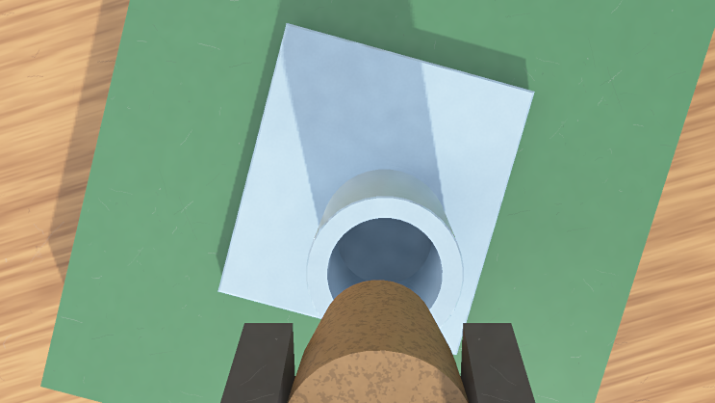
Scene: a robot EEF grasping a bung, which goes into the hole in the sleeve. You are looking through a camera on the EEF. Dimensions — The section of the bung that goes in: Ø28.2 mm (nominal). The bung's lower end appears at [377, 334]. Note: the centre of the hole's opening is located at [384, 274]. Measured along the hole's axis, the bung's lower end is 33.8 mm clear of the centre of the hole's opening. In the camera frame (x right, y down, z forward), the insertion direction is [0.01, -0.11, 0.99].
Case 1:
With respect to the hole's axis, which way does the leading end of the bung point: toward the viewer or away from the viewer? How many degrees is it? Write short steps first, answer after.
If it were straight, the bung would be seen about 20° from end-on
It's seen about 24° from end-on
Its back end leans 24 - 20 = 4° away from the viewer, so its leading end points toward the viewer
Answer: 4° toward
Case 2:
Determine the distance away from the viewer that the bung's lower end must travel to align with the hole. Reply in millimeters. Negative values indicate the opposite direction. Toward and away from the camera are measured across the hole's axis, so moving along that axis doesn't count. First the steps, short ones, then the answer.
Leading end at [377, 334], hole at [384, 274]
Gap along the axis ≈ 33.8 mm
Pushed straight in, it lands at [378, 285]
Its miss has a component of 11.5 px away from the viewer
Scale that way ≈ 3.97 px/mm
Offset = 11.5 / 3.97 = 2.9 mm
Answer: -2.9
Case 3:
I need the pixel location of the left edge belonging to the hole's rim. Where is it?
[327, 274]
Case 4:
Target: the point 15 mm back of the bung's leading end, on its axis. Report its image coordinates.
[377, 368]
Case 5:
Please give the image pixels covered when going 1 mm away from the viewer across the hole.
4.0
